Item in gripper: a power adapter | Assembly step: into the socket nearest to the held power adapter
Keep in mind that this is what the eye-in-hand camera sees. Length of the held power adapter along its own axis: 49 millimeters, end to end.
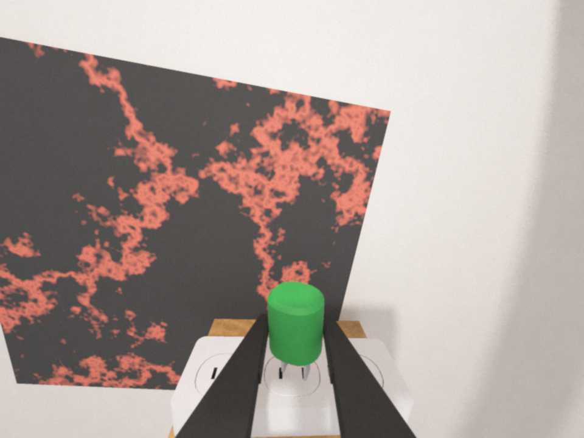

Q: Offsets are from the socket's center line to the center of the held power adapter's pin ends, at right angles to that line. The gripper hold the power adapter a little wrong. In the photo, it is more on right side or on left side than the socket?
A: Right side
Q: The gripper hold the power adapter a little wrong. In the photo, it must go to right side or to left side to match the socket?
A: Left side
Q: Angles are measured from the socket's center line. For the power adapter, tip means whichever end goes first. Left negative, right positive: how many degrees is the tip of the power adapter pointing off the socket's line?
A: 5°
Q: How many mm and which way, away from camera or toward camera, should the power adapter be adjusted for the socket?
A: 1.6 mm away from the camera.
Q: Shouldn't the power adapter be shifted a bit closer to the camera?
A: No
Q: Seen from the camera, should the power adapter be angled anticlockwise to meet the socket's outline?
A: Yes
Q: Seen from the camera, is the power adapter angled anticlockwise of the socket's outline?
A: No
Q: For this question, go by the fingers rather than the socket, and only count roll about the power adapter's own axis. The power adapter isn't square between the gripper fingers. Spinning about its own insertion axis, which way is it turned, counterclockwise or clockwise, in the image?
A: clockwise
